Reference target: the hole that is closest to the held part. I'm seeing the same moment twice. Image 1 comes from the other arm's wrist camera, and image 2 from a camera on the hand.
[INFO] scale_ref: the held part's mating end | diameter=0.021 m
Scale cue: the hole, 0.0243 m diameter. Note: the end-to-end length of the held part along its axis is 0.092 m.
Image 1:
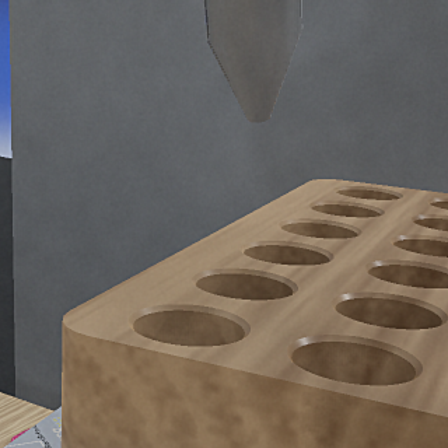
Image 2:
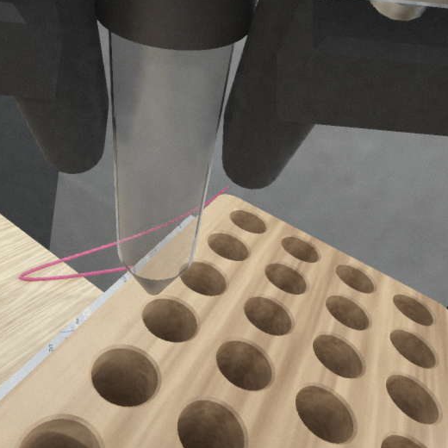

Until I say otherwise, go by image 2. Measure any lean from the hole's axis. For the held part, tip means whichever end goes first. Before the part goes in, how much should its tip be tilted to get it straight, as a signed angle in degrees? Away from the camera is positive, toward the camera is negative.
-14.2°
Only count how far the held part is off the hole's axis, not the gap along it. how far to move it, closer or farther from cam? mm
closer, 5.3 mm
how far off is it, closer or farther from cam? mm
farther, 5.3 mm
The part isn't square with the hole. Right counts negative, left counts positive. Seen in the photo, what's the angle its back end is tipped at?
8.7°
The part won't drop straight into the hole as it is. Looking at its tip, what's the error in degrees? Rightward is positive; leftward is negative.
+8.7°
